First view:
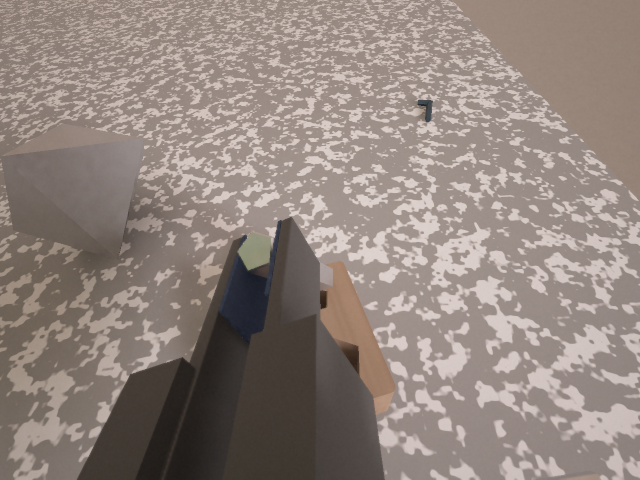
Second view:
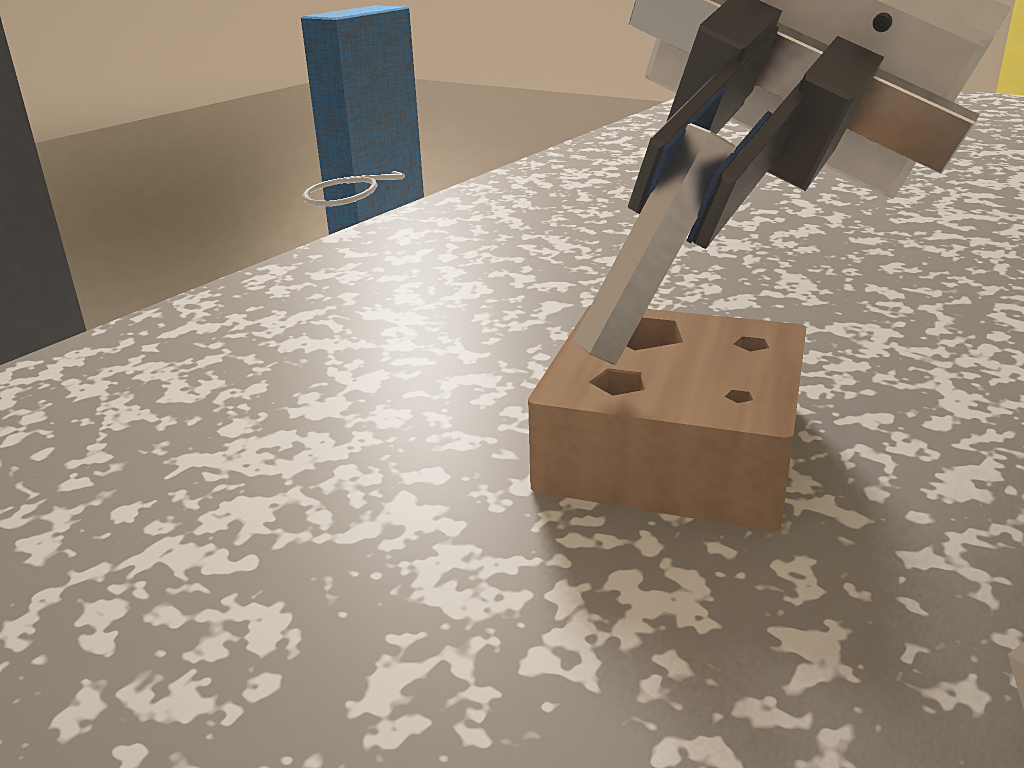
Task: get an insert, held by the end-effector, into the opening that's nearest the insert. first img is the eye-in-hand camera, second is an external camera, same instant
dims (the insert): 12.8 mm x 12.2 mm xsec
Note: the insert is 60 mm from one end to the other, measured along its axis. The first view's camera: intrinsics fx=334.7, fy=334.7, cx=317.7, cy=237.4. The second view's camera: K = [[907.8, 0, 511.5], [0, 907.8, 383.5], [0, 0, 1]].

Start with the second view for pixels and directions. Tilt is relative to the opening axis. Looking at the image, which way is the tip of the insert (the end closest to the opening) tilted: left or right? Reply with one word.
left
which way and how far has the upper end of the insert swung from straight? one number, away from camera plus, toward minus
+15°
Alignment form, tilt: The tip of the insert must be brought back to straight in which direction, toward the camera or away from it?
The tip must be brought back 15° away from the camera.
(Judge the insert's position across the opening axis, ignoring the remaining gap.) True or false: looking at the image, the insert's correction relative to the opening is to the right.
True
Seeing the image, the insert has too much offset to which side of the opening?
The left
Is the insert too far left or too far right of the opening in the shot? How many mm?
Left, 6.4 mm
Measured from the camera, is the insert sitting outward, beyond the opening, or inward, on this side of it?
Inward
